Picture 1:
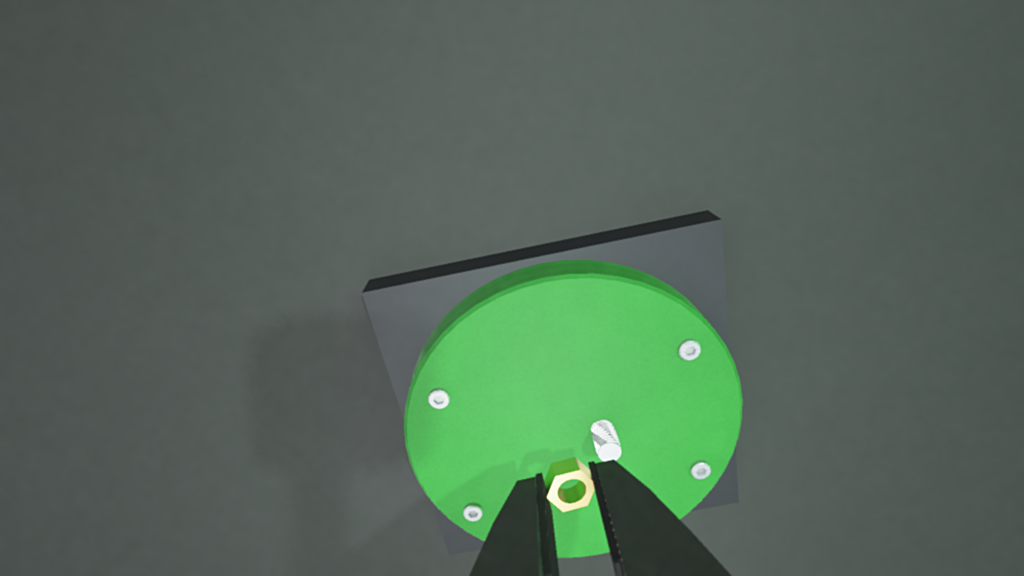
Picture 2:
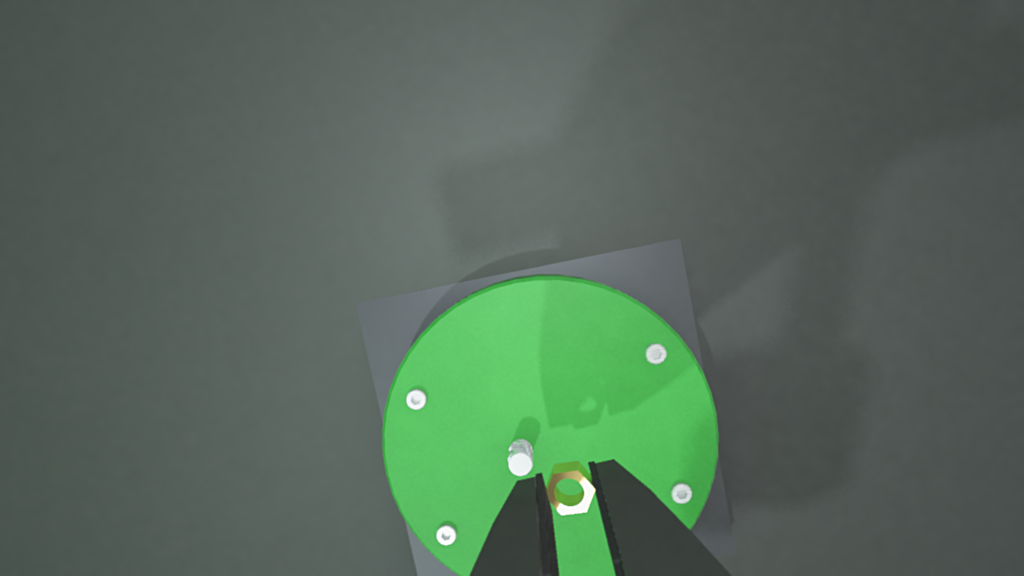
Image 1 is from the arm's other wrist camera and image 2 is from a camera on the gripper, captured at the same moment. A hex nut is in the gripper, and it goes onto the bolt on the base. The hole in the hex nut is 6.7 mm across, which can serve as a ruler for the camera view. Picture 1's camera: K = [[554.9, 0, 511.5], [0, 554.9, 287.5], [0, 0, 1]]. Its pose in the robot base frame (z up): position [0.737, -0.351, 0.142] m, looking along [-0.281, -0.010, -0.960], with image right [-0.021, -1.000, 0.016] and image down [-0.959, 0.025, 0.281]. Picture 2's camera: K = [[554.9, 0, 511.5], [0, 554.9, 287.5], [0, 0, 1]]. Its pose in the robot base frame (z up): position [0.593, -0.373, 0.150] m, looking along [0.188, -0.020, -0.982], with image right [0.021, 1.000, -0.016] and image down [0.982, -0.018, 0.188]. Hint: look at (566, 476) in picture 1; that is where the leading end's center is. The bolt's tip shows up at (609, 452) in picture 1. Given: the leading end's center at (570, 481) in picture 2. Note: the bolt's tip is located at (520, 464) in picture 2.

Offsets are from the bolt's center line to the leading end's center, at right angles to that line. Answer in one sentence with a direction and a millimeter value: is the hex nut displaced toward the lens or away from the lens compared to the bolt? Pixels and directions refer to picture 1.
It is displaced 3.2 mm toward the lens.

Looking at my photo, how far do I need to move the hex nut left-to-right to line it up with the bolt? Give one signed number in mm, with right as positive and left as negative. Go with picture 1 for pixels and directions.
+11.1 mm

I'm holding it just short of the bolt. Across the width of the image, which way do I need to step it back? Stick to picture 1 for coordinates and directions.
To the right.

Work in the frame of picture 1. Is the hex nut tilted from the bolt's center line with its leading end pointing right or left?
left

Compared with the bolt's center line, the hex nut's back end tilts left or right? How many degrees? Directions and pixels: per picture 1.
right, 6°
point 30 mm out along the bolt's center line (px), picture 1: (641, 554)
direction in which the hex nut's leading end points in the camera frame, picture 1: [-0.13, -0.32, 0.94]
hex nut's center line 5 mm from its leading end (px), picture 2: (569, 492)
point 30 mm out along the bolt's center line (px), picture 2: (516, 529)
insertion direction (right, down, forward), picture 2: [0.04, -0.09, 1.00]
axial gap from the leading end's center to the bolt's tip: 8.2 mm
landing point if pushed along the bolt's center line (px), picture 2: (568, 466)
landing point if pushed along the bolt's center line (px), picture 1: (562, 452)
